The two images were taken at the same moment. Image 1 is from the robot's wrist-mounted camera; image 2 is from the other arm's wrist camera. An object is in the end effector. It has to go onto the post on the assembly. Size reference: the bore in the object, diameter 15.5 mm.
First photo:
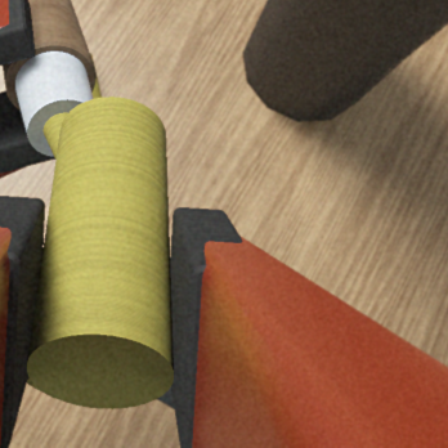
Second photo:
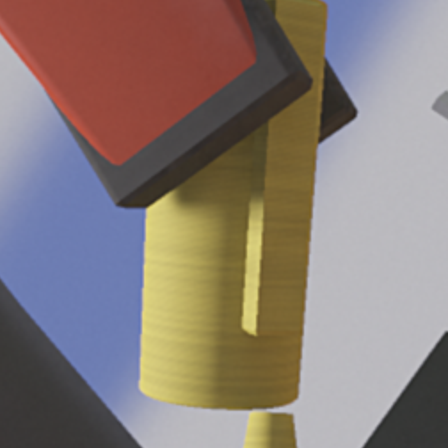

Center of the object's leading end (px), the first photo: [113, 135]
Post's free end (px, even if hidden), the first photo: [72, 165]
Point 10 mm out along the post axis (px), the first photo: [82, 206]
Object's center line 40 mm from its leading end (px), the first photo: [100, 370]
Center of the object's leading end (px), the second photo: [219, 393]
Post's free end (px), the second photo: [271, 413]
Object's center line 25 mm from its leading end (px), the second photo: [232, 160]
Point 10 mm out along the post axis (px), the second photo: [274, 315]
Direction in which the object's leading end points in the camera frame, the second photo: [-0.06, 0.97, 0.22]
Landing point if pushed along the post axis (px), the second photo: [218, 415]
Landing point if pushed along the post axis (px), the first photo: [109, 126]
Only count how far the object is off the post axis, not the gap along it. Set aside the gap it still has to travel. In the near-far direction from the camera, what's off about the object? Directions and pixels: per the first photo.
It's too near the camera.
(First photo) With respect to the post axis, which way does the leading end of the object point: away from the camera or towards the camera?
Towards
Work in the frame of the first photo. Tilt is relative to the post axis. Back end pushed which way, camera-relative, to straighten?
Toward the camera.
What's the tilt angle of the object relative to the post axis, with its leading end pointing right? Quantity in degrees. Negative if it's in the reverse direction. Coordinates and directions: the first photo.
15
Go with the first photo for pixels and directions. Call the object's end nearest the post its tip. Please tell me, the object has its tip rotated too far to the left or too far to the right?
Too far to the right.
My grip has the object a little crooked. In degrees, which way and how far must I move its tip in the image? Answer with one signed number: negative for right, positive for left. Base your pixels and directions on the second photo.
-2°
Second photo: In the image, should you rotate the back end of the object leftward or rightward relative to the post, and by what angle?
Leftward, 2°
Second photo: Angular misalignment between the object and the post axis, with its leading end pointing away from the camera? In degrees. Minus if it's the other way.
15
